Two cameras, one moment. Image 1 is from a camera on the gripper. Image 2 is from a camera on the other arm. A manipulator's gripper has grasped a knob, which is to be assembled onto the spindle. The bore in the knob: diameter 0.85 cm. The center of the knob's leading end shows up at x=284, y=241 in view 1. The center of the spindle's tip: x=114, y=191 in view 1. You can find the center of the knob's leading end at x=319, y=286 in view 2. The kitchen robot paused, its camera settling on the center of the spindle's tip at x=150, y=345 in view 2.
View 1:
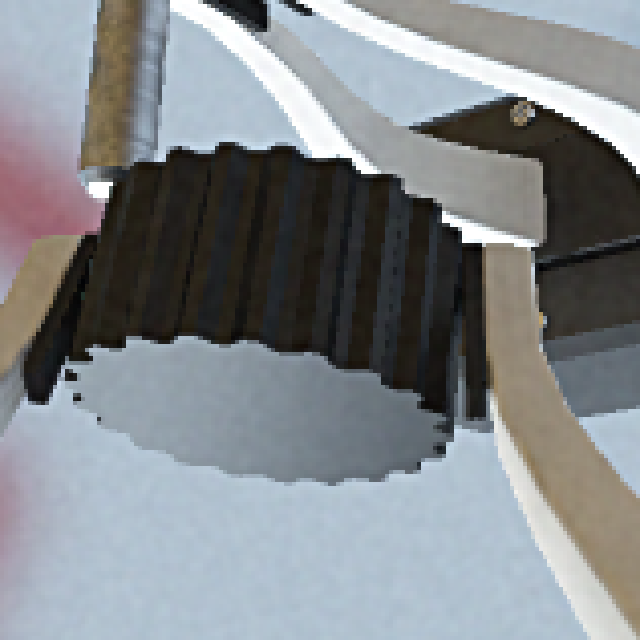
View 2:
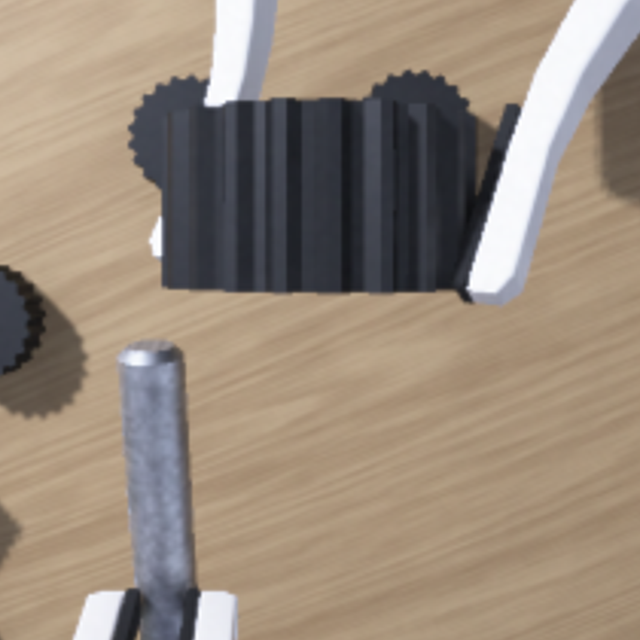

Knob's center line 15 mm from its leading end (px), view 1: x=262, y=380
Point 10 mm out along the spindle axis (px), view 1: x=106, y=280
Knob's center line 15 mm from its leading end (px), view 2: x=320, y=154
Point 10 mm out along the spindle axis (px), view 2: x=145, y=264
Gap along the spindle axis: 7.9 mm
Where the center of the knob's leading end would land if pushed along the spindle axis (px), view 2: x=320, y=354
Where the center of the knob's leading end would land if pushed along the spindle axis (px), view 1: x=287, y=166
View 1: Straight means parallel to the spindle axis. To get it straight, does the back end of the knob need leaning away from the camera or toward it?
Away from the camera
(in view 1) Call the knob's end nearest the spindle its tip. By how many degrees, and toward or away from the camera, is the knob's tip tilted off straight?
8 degrees, away from the camera.
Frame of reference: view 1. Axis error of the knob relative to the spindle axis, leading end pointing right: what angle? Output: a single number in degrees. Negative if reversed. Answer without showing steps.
+7
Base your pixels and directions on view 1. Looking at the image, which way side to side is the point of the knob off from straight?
Right
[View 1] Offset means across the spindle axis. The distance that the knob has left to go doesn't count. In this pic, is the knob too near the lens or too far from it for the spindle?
Too near
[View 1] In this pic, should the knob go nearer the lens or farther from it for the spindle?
Farther
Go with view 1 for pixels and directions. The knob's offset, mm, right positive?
17.6 mm
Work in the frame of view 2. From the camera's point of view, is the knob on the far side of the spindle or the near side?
The near side
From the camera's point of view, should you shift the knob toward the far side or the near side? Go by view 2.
The far side
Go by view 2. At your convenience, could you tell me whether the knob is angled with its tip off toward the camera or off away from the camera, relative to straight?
Toward
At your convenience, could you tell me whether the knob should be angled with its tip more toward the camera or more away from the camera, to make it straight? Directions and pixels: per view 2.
Away
